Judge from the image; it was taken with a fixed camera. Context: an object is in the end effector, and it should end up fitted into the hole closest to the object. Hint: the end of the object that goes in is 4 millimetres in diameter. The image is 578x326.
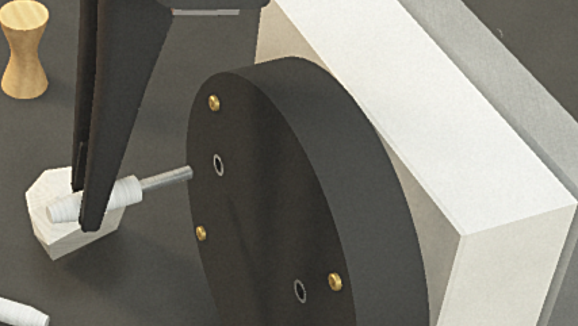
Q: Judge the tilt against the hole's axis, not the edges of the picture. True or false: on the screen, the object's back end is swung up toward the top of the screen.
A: False
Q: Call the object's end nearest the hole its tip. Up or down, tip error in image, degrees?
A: Up 2°
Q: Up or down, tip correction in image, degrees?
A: Down 2°
